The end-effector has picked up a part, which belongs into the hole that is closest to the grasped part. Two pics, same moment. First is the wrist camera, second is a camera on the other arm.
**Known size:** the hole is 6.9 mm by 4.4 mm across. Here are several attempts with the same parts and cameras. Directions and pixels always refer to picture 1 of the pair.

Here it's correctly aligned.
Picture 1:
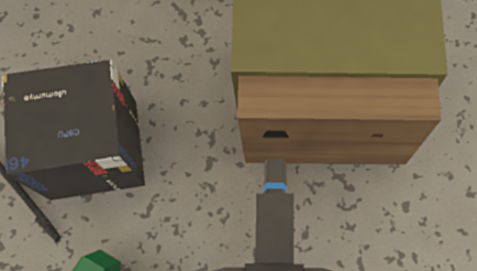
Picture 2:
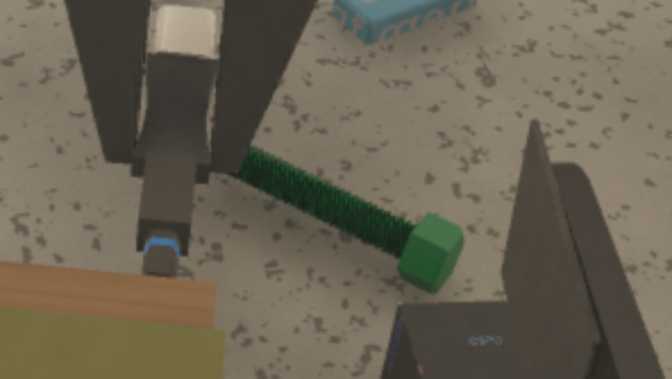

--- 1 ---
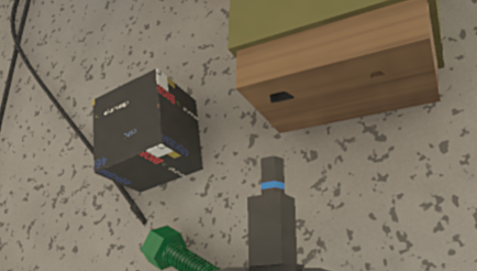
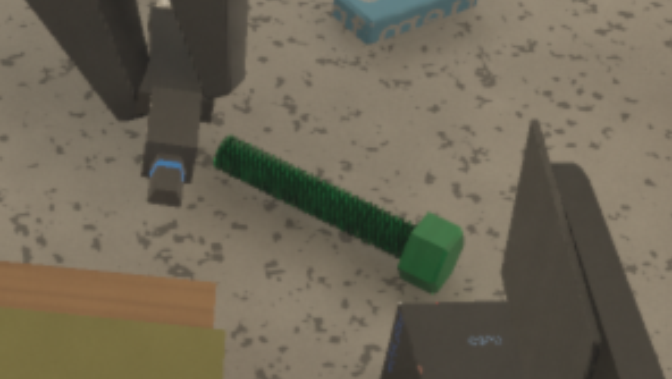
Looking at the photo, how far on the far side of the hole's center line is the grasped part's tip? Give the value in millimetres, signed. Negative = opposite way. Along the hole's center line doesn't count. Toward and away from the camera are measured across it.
-6
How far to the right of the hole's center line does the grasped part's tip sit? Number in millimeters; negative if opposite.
-2
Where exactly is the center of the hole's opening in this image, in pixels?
(280, 97)
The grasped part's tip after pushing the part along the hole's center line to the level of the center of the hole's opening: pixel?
(271, 85)
